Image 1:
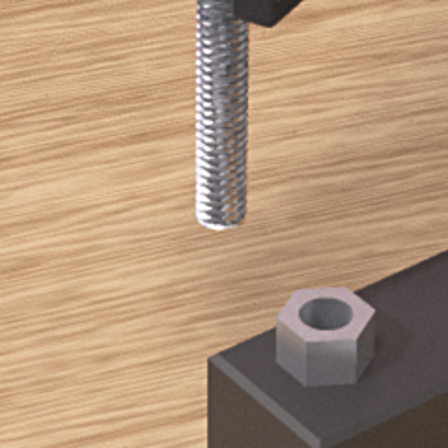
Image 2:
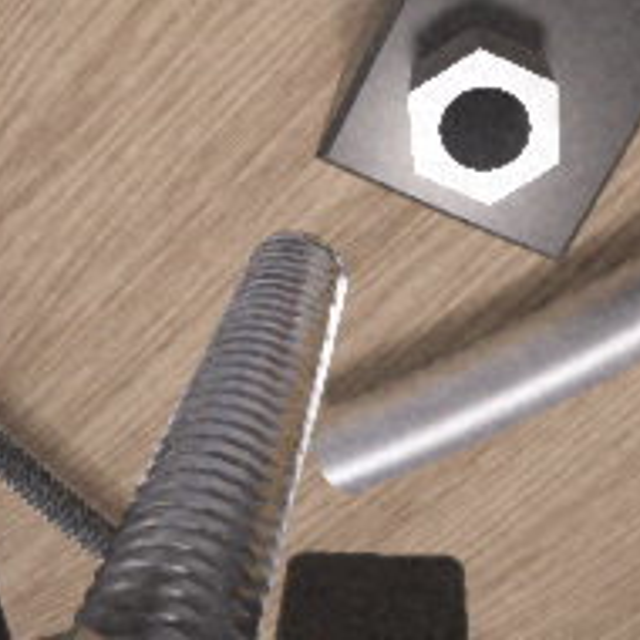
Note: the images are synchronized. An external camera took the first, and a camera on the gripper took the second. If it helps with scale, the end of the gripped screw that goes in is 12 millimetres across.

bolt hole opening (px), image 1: (326, 313)
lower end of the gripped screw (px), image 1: (221, 218)
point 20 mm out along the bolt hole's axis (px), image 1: (327, 243)
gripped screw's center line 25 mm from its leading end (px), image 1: (222, 123)
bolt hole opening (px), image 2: (485, 129)
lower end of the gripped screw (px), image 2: (297, 272)
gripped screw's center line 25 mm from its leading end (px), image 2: (256, 384)
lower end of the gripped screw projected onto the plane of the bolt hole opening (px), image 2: (321, 186)
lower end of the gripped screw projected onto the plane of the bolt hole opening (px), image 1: (221, 307)

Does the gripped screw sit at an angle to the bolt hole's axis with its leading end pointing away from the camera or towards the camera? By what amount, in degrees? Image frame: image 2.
3 degrees away

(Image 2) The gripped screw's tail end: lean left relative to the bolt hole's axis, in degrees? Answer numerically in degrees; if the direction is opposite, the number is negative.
+1

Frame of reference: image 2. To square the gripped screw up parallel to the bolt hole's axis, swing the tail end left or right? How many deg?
1 degree right

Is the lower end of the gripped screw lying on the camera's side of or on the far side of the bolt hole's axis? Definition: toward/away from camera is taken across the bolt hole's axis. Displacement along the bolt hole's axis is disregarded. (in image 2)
far side

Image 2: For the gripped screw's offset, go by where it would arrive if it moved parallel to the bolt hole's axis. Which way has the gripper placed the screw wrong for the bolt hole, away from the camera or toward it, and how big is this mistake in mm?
Away from the camera, 11 mm.

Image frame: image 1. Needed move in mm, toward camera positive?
2 mm

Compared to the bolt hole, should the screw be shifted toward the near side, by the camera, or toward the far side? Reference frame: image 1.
Toward the near side, 2 mm.
